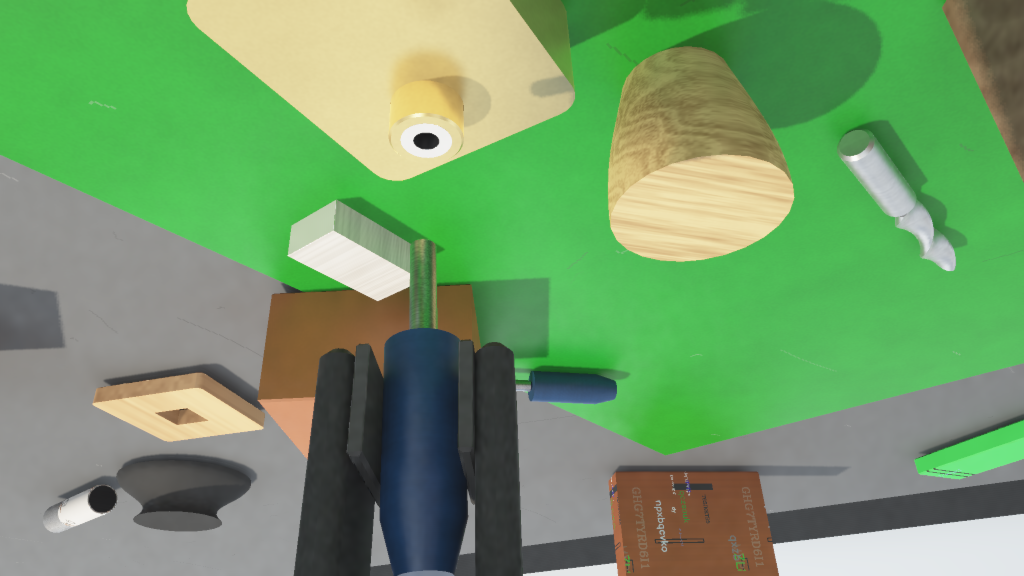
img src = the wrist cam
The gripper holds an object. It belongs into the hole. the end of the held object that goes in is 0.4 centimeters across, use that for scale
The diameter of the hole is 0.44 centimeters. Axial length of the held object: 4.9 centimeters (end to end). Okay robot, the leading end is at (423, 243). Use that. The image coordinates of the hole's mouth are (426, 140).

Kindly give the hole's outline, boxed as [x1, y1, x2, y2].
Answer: [413, 132, 439, 149]
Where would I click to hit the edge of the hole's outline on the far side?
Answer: (426, 149)
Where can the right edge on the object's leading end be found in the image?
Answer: (432, 243)
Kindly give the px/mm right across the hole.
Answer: 6.0
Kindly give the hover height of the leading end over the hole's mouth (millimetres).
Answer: 20.5 mm
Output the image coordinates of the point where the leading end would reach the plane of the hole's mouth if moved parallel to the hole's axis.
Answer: (425, 141)
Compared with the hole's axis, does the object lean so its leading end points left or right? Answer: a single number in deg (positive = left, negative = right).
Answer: 1.3
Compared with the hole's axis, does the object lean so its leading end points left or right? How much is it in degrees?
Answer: Left, 1.3 degrees
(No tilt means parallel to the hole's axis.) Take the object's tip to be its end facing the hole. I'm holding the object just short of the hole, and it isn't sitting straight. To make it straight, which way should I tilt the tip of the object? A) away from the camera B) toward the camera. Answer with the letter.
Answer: B
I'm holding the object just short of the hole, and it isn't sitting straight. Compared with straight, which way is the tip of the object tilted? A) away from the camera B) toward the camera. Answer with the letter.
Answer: A
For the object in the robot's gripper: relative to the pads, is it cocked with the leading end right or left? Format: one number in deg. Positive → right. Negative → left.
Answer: -2.1
